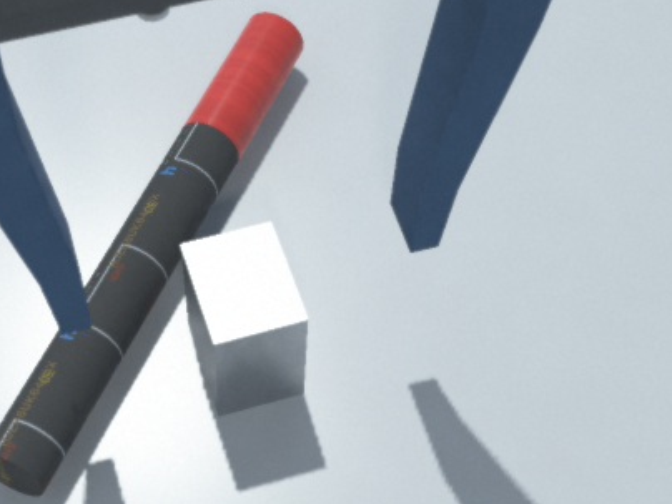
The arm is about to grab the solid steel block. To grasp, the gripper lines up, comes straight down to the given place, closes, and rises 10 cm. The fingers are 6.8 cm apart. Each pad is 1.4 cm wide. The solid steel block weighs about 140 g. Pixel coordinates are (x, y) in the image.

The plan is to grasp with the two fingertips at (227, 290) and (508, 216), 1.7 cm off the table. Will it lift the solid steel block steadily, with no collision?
No
